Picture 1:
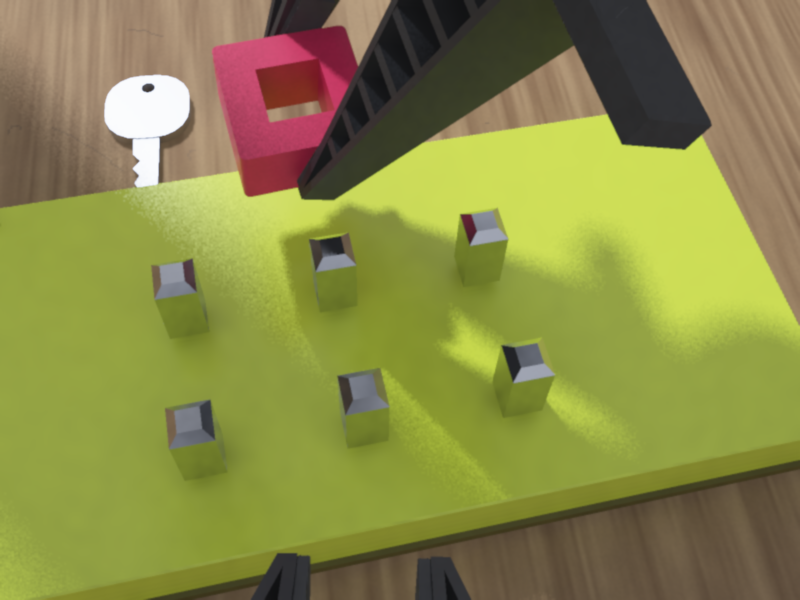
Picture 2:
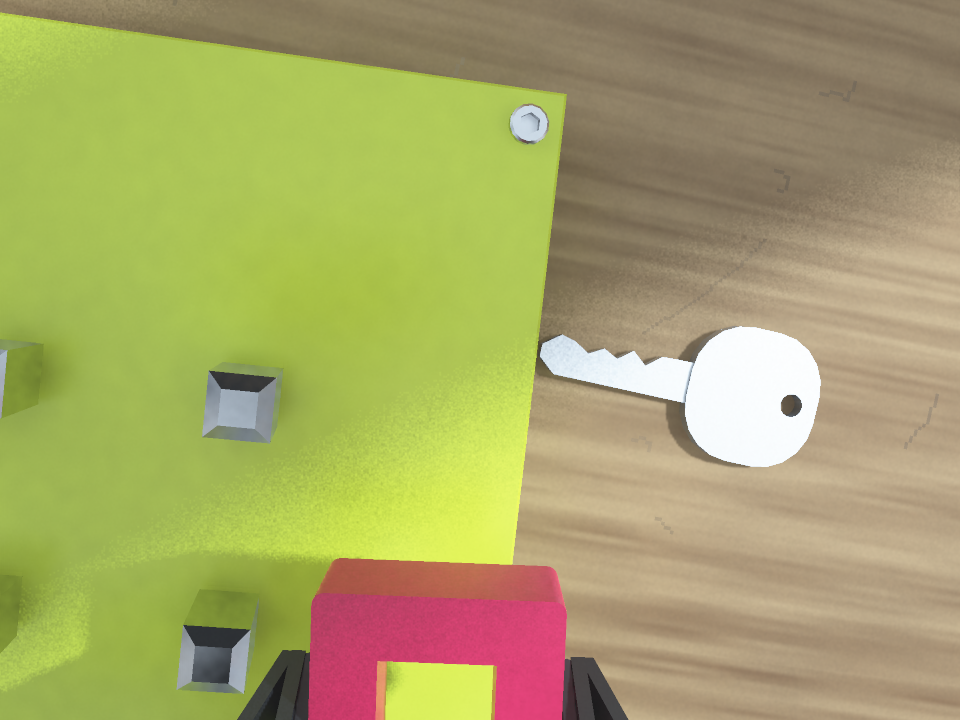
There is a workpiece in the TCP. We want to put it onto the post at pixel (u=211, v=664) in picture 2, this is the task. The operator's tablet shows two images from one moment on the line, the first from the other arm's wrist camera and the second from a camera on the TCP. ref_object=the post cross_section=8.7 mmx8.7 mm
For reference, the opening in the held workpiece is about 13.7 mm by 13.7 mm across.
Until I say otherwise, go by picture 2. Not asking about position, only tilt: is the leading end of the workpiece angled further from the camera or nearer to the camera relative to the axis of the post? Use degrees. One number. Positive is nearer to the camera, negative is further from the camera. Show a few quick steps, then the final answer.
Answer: Leading end at (439, 671)
10 mm back along its center line: (436, 703)
If it were straight, that would be at (447, 701)
The difference has a component of 2.3 px further from the camera
At about 8.14 px/mm, that's 2.3 / 8.14 = 0.3 mm
Its tail end leans asin(0.3 / 10) = 2° that way, so its leading end points nearer to the camera
So: 2
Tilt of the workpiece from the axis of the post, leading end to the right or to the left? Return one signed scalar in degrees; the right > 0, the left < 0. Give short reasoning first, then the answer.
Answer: Leading end at (439, 671)
10 mm back along its center line: (436, 703)
If it were straight, that would be at (447, 701)
The difference has a component of 11.1 px to the left
At about 8.28 px/mm, that's 11.1 / 8.28 = 1.3 mm
Its tail end leans asin(1.3 / 10) = 7° that way, so its leading end points to the right
So: 7
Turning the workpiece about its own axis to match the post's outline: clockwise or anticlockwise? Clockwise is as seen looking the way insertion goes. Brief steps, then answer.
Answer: Across its leading end, its midline runs from (326, 667) to (552, 676)
Matched to the post, that would run from (327, 659) to (552, 684)
So it's rolled about 4° anticlockwise
So: Clockwise
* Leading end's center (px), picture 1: (295, 130)
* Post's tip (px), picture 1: (332, 246)
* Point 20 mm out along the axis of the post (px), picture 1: (327, 187)
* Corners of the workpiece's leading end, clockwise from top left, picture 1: (217, 90), (342, 68), (376, 172), (245, 199)
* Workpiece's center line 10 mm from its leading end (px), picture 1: (295, 103)
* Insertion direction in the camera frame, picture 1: [-0.02, 0.52, 0.85]
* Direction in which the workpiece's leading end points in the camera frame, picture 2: [0.00, -0.09, 1.00]
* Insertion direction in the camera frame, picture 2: [-0.13, -0.07, 0.99]
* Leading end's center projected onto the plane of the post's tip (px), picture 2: (436, 659)
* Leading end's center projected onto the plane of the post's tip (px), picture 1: (297, 145)
